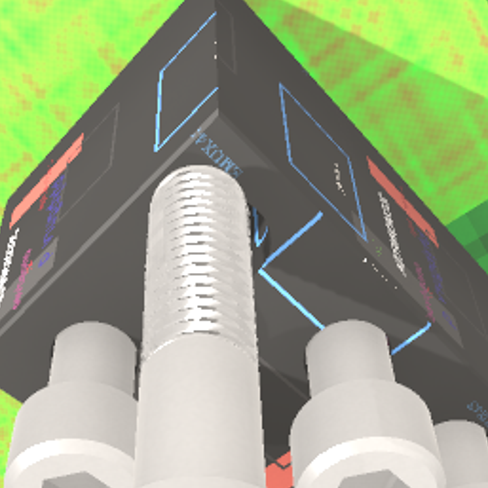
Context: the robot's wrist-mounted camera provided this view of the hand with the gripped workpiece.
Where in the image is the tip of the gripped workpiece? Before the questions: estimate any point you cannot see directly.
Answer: (199, 210)
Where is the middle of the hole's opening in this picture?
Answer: (222, 243)
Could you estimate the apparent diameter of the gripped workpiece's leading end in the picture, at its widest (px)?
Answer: 91 px
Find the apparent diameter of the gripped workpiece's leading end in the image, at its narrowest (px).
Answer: 84 px
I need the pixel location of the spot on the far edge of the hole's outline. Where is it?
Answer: (222, 286)
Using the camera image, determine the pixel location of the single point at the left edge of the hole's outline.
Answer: (173, 244)
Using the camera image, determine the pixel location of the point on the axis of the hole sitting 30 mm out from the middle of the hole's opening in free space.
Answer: (225, 349)
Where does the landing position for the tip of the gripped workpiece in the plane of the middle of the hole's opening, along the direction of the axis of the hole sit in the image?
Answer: (199, 189)
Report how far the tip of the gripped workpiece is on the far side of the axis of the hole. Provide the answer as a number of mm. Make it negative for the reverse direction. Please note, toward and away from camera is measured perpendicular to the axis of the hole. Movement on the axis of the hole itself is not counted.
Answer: -10
